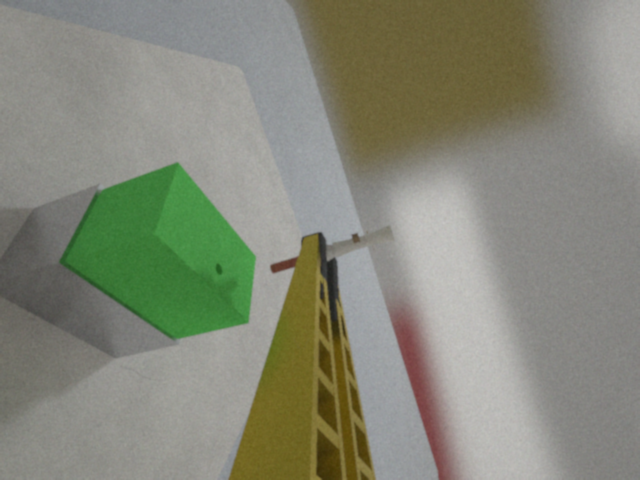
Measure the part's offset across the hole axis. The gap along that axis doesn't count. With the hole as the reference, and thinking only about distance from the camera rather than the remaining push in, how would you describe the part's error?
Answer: Further from the camera than the target
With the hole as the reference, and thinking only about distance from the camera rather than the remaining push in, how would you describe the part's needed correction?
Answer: Closer to the camera
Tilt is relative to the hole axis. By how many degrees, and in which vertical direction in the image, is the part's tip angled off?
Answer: 2° down
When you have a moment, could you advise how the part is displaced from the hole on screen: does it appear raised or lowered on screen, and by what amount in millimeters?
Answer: Lowered, 5 mm
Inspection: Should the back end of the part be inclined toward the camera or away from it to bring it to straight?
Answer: The back end should be inclined 9° toward the camera.
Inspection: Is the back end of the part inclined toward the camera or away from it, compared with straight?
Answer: The back end is inclined 9° away from the camera.
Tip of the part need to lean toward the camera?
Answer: No
